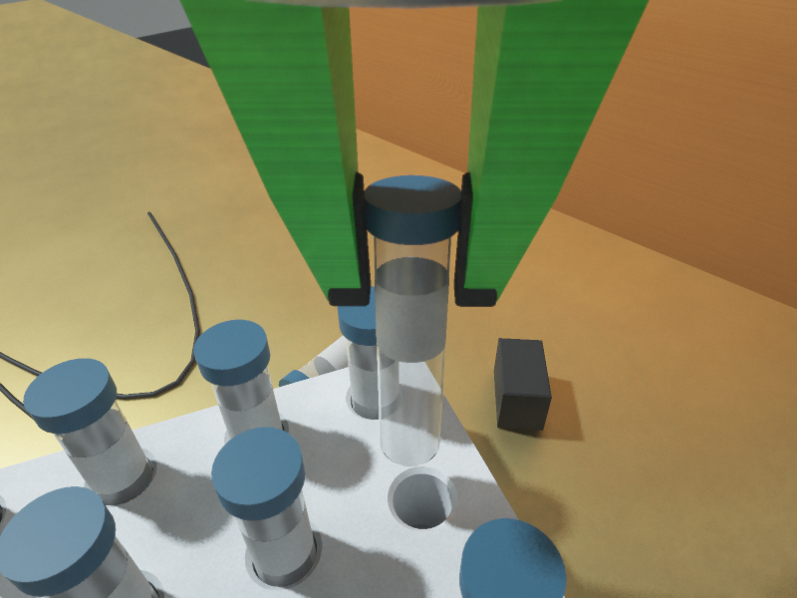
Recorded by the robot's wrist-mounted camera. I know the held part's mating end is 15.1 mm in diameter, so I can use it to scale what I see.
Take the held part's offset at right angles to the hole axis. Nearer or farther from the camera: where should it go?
nearer
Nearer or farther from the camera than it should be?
farther
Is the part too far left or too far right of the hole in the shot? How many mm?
Left, 3.6 mm
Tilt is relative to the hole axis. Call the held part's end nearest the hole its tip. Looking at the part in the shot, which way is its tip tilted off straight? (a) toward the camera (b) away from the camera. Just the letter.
a
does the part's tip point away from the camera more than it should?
no
